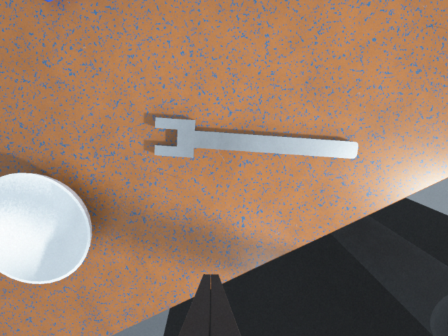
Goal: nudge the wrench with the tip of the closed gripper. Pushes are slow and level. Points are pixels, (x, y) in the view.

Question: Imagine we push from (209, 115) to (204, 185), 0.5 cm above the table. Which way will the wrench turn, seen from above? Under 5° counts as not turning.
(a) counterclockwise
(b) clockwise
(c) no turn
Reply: a
